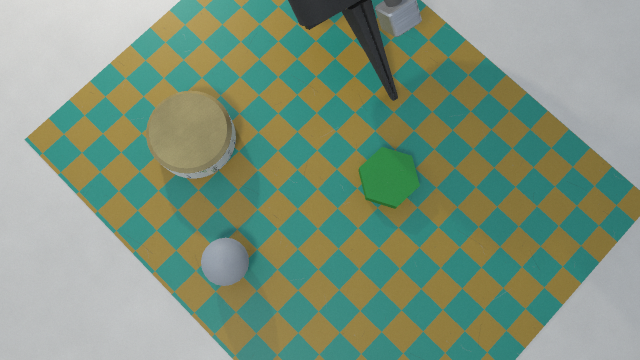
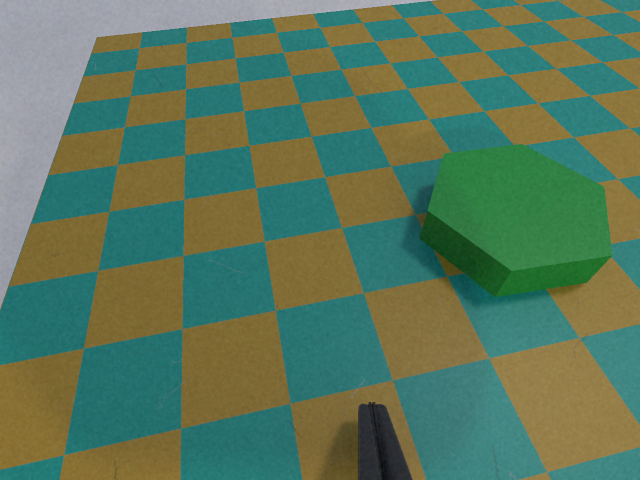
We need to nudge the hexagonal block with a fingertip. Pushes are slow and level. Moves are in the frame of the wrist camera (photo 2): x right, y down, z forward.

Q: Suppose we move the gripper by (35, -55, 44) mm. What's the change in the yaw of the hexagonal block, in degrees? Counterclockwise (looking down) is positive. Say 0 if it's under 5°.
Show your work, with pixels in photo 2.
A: The push goes from (371, 412) to (450, 208).
In photo 2, it goes mostly up.
The center of mass is at (509, 213).
The push's line passes left of the center of mass.
Pushing up, left of the center of mass, turns it clockwise.
Answer: -23
